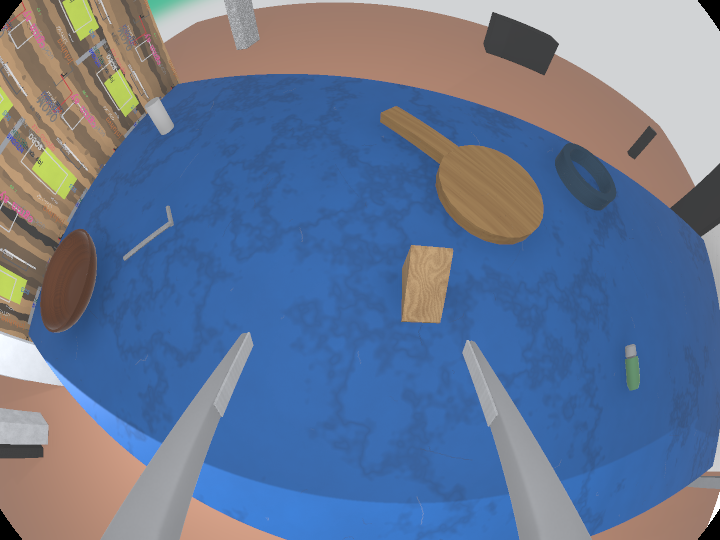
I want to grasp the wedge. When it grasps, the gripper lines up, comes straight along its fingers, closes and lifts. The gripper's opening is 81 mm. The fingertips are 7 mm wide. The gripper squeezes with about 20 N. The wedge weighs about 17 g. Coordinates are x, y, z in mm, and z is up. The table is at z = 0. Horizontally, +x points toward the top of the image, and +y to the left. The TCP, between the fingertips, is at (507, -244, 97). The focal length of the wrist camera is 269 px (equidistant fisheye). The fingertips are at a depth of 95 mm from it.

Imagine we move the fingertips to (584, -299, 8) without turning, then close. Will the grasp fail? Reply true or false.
false

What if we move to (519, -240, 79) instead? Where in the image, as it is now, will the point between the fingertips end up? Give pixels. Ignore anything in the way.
(347, 323)

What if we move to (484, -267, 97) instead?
(422, 405)

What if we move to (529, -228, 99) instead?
(315, 285)

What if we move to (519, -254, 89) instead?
(382, 318)

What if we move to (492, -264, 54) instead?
(395, 382)

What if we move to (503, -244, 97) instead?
(357, 356)

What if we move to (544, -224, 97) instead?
(308, 253)

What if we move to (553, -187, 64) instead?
(255, 265)
